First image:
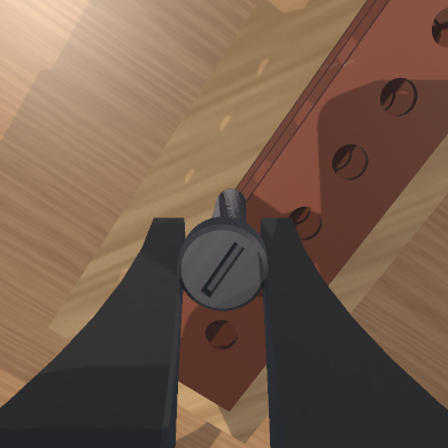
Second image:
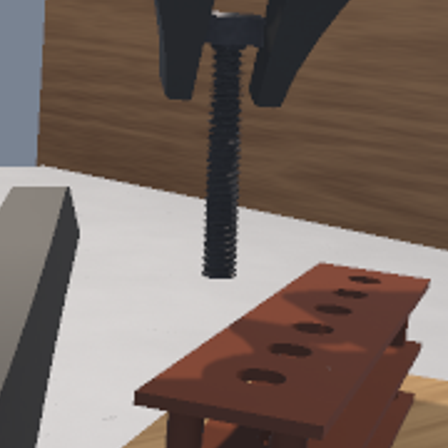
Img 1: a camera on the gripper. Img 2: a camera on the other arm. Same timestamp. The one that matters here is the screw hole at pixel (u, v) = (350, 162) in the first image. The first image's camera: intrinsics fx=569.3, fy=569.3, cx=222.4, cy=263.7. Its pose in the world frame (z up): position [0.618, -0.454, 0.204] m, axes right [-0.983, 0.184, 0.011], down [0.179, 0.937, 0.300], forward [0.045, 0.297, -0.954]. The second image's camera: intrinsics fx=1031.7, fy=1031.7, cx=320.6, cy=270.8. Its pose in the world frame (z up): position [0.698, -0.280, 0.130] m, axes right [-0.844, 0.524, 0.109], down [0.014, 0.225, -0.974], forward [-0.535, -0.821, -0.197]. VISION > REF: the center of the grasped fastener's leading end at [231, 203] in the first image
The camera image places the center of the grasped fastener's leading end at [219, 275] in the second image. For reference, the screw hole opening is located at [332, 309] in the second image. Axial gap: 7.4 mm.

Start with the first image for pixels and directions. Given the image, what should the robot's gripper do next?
Swing the grasped fastener's tail end 3° right, pivoting on its tip. Shift the grasped fastener 25 mm right and 7 mm up in the image. Then slide it straight in.
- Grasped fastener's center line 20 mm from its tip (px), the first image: [228, 226]
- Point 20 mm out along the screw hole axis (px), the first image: [376, 177]
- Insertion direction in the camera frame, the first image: [-0.01, -0.30, 0.95]
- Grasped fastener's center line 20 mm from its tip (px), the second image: [223, 157]
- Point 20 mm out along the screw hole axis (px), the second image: [345, 203]
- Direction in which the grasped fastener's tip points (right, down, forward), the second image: [-0.06, 0.98, 0.21]
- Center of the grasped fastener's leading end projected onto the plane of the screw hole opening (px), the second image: [215, 317]
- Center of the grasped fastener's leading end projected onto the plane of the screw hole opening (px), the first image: [230, 196]
